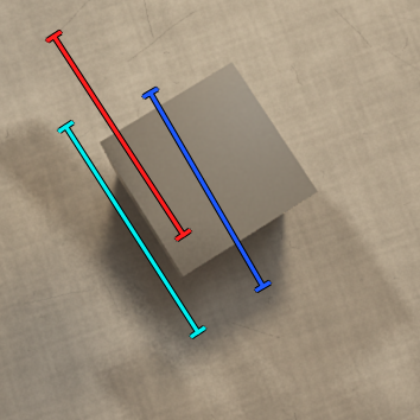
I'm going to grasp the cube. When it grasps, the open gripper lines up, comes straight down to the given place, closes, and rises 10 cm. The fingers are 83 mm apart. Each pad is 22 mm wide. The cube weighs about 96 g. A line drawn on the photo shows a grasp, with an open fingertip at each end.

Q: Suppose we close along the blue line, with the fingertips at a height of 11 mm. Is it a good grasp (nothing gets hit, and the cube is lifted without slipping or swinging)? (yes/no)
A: yes
